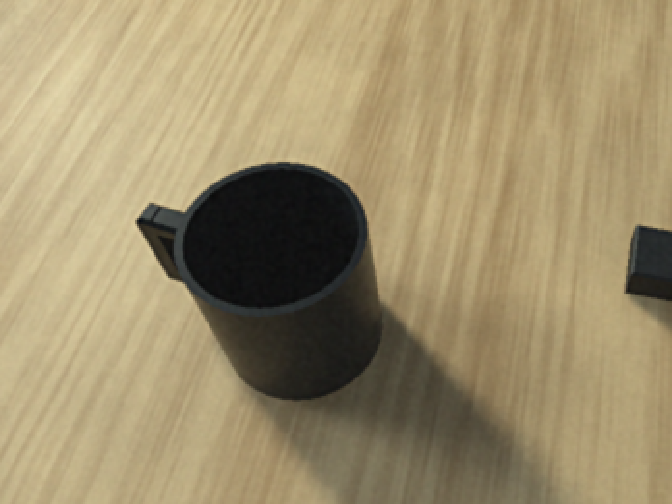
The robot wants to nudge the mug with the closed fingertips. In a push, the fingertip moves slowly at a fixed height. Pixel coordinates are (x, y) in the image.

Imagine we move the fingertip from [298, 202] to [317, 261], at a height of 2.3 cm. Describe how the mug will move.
It slides, and turns clockwise by about 10° (seen from above).
